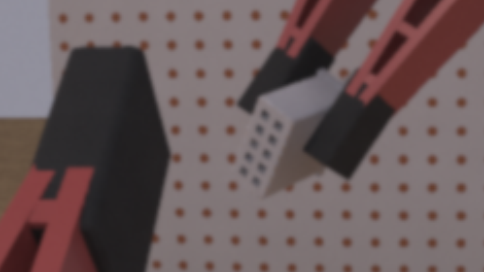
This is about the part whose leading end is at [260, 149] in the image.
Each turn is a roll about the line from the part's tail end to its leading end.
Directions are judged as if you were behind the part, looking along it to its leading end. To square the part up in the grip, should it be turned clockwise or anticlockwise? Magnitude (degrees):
5° clockwise
